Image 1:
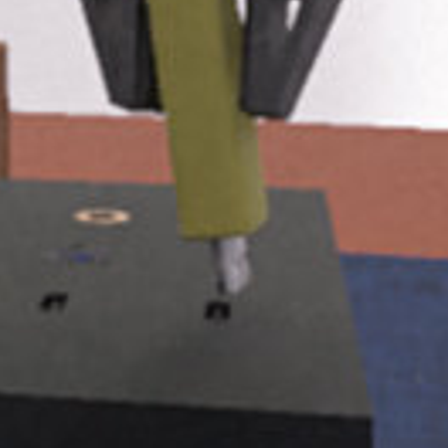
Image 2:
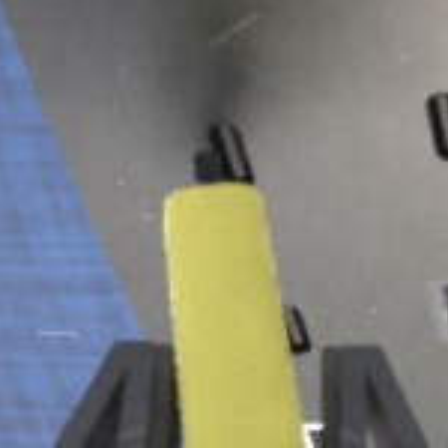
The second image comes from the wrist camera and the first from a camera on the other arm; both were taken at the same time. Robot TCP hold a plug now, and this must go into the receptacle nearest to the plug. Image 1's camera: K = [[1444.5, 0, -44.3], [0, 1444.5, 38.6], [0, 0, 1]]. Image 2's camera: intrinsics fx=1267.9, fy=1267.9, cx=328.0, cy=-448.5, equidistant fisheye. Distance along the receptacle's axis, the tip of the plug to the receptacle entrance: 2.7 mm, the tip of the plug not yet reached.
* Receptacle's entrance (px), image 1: x=217, y=310
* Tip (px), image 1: x=234, y=288
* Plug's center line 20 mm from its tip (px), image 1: x=211, y=119
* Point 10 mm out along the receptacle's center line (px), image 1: x=218, y=226
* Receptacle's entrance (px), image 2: x=231, y=157
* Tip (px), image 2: x=208, y=180
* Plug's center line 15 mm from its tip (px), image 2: x=224, y=308
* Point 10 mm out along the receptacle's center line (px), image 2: x=225, y=237
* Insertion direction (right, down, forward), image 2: [0.00, -0.29, 0.96]
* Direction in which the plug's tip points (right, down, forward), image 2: [-0.16, -0.30, 0.94]
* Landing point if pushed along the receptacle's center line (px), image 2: x=210, y=160
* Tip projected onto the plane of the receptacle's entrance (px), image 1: x=234, y=311
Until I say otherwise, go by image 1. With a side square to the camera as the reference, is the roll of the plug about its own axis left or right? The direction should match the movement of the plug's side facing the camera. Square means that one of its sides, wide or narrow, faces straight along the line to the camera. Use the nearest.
Left
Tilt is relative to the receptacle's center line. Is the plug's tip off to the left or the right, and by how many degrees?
The right, 8°
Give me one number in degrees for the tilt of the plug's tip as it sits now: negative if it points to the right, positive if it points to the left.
-8°
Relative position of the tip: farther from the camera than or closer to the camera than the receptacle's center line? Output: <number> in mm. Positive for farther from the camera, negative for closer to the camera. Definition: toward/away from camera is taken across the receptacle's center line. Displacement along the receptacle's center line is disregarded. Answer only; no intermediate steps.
-0.1
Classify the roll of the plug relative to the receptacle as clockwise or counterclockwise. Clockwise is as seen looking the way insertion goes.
Clockwise
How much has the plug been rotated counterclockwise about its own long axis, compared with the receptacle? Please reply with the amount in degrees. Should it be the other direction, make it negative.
-11
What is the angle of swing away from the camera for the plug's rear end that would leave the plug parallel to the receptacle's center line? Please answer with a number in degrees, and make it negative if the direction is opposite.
-3
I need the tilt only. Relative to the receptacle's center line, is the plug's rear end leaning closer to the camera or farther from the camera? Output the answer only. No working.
Farther
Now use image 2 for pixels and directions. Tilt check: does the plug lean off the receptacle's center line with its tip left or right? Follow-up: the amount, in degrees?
9° left
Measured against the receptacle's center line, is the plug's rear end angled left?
No
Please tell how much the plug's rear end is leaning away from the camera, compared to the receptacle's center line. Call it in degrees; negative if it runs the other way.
0
